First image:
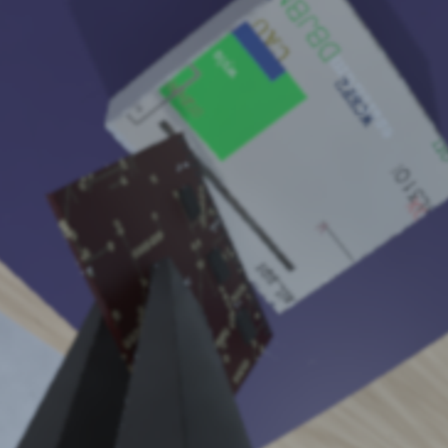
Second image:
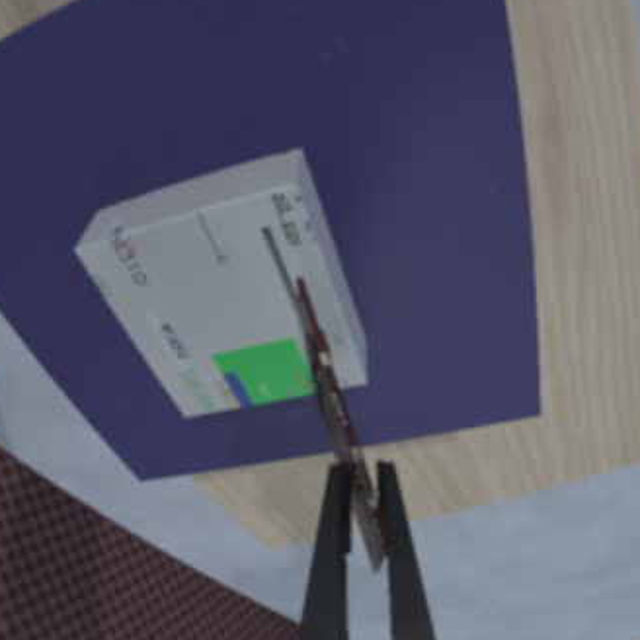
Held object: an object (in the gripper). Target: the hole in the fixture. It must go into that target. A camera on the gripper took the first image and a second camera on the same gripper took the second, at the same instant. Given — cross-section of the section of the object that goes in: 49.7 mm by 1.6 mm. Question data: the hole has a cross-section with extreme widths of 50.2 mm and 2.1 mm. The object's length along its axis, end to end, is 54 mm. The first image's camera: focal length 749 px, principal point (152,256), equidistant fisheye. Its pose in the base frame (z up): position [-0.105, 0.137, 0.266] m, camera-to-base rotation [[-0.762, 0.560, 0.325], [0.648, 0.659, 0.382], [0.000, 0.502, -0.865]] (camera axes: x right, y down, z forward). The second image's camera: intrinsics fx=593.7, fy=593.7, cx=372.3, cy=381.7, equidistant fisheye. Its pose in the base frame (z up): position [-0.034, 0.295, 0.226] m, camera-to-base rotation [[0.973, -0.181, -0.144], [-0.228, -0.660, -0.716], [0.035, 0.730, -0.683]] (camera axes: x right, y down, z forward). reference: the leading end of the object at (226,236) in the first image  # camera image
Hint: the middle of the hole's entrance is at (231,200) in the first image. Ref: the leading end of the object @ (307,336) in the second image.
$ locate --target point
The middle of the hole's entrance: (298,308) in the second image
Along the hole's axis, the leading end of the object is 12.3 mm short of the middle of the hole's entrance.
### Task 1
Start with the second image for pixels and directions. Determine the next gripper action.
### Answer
Swing the object's tail end 19° to the left and 17° nearer to the camera, pivoting on its leading end. Roll it 11° anticlockwise, as seen from its tail end. Move the object 2.8 mm to the left and 2.0 mm further from the camera. Then guide it straight in.

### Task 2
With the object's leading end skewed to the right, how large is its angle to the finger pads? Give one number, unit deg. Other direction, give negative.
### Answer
-16

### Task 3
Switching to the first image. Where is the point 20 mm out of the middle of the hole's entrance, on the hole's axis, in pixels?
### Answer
(240,241)

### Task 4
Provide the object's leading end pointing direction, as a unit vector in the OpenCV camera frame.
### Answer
[0.40, -0.32, 0.86]

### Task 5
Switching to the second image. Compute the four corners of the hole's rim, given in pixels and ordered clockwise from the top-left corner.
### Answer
(260,228), (268,226), (329,374), (322,376)

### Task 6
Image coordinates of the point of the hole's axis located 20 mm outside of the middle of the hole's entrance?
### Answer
(293,365)

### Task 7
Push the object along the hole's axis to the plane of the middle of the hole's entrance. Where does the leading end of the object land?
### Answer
(309,303)

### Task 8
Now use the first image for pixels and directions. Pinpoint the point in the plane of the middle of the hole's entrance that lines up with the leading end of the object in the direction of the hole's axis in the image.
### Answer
(222,210)
